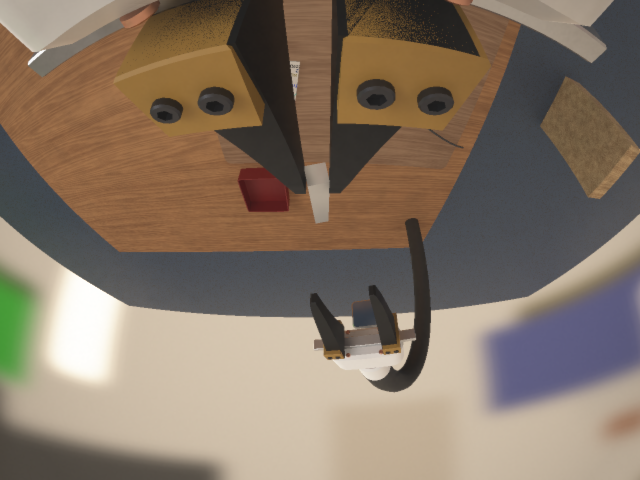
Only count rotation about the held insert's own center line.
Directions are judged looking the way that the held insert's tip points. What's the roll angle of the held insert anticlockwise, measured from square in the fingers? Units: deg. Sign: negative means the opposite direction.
11.4
